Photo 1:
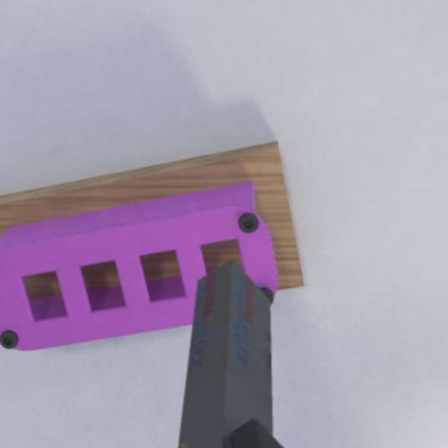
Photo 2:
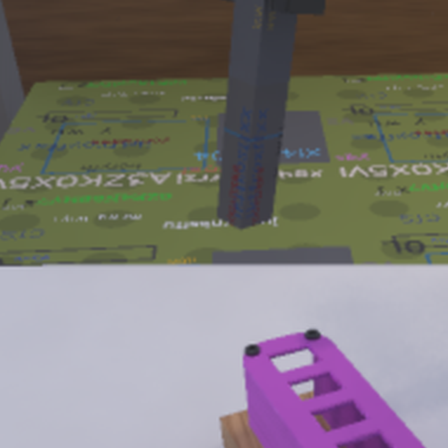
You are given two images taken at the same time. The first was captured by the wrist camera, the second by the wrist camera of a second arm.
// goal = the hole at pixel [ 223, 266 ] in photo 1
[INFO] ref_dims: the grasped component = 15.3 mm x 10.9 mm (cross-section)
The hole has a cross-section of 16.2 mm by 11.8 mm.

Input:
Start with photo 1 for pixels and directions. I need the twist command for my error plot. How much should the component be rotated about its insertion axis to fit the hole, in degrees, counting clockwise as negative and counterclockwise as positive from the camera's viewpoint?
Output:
-26°
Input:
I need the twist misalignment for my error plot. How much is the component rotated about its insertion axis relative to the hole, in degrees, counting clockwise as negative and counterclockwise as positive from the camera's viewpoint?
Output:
26°
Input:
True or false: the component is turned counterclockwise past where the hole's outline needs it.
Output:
True
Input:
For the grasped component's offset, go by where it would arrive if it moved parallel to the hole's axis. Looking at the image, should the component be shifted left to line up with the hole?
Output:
Yes
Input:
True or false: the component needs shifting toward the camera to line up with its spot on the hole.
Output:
False
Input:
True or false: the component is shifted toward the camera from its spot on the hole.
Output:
True
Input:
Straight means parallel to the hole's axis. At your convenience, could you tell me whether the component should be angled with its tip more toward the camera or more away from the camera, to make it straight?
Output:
Away
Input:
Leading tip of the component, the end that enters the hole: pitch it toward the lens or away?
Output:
Away
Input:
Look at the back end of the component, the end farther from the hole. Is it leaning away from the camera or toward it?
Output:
Away
